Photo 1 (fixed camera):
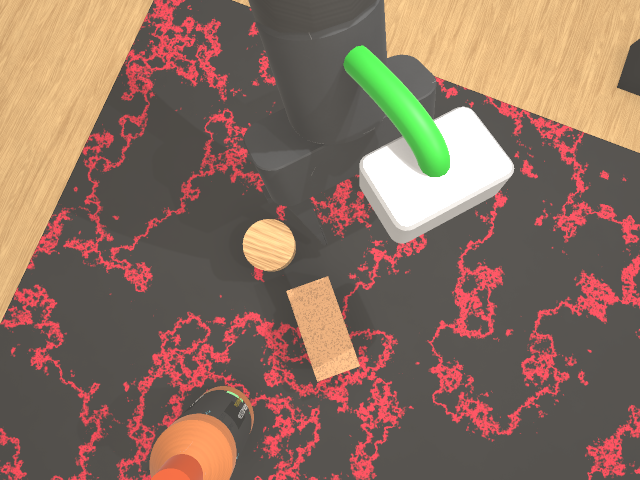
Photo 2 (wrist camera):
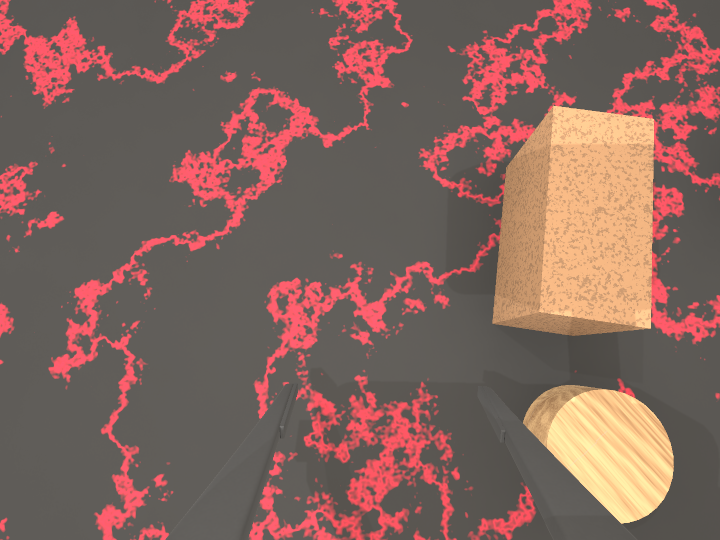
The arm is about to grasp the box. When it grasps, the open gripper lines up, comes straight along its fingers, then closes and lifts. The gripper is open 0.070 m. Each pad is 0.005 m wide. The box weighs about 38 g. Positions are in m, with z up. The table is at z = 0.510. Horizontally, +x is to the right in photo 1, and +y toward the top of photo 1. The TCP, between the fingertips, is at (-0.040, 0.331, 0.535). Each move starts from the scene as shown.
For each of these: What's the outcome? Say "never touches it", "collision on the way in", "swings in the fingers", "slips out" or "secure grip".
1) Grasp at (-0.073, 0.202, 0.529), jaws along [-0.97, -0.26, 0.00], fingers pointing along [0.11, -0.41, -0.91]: secure grip
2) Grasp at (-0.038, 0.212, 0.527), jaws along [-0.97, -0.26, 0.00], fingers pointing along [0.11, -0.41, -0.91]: collision on the way in
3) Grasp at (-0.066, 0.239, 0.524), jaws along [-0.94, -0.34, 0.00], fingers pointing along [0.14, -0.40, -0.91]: secure grip
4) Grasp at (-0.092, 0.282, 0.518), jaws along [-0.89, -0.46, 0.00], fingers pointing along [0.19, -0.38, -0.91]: never touches it
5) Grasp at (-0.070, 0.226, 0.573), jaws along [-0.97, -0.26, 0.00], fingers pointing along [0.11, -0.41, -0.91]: never touches it
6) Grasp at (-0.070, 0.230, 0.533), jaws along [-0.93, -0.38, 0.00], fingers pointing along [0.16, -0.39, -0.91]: secure grip
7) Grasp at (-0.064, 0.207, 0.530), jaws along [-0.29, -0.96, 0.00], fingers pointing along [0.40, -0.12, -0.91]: collision on the way in
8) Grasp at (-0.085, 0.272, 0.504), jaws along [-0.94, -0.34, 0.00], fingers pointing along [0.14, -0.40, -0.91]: collision on the way in
